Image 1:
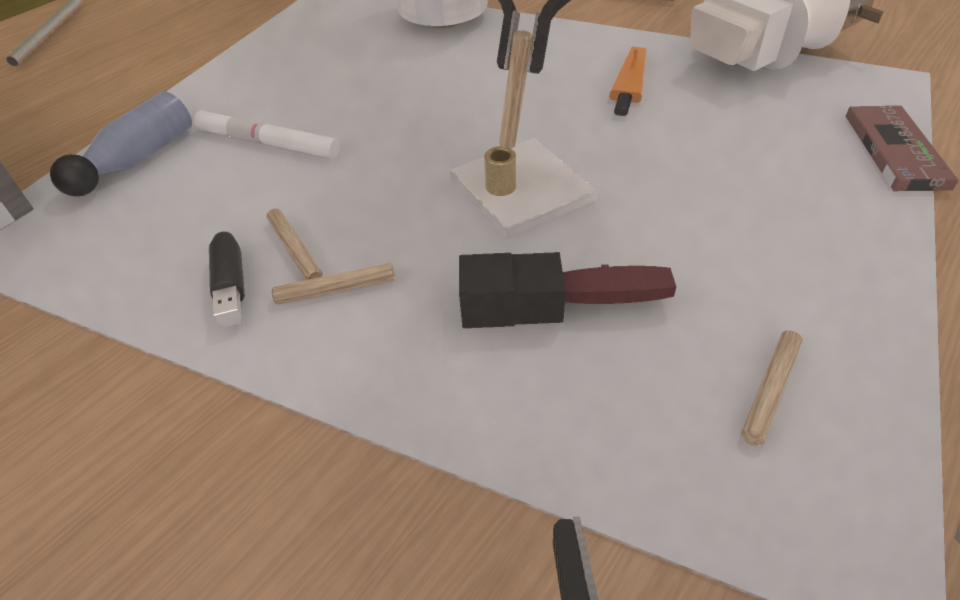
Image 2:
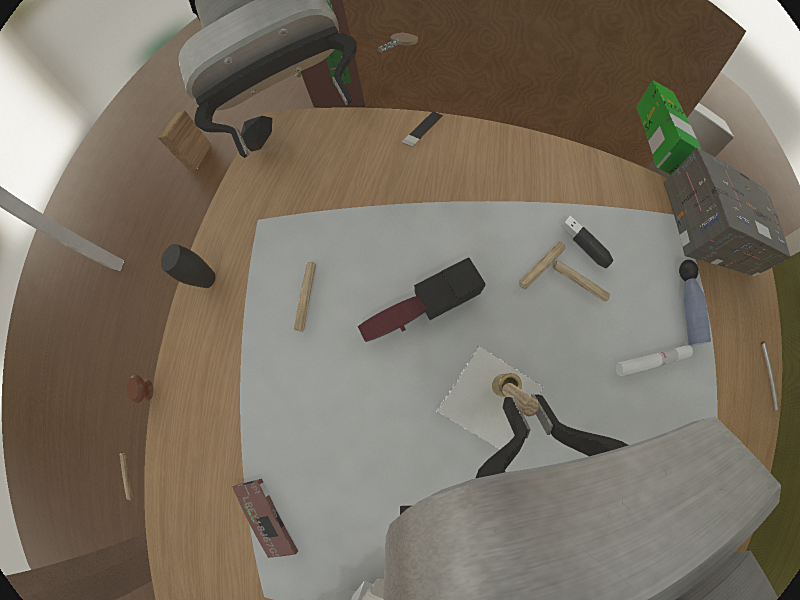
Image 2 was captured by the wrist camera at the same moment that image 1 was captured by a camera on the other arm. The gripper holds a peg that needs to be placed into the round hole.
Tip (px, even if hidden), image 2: (508, 389)
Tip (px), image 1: (506, 145)

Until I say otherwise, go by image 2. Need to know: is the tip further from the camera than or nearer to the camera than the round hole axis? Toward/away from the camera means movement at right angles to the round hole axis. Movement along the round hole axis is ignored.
Nearer

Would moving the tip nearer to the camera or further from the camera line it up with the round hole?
Further
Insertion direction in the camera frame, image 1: [0.05, 0.68, 0.73]

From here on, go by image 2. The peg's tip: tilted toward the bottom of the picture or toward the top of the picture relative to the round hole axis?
Up

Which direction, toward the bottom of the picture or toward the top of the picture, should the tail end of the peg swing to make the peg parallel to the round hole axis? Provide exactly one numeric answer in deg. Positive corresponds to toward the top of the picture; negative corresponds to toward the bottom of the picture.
+8
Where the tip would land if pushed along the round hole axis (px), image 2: (506, 389)
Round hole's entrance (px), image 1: (500, 154)

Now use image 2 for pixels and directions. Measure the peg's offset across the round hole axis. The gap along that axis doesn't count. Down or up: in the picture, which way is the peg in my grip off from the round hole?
down

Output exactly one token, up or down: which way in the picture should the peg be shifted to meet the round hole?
up
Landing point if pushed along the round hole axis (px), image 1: (507, 153)
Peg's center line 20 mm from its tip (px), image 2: (517, 396)
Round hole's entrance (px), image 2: (510, 385)
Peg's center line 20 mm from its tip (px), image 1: (513, 98)
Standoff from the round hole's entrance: 3.6 mm

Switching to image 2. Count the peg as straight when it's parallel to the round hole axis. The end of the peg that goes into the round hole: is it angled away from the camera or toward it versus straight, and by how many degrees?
Away from the camera, 5°

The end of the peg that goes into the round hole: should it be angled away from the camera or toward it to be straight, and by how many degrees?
Toward the camera, 5°
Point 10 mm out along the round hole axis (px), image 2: (516, 385)

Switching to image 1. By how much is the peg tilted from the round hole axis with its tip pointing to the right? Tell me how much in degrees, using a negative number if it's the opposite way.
-8
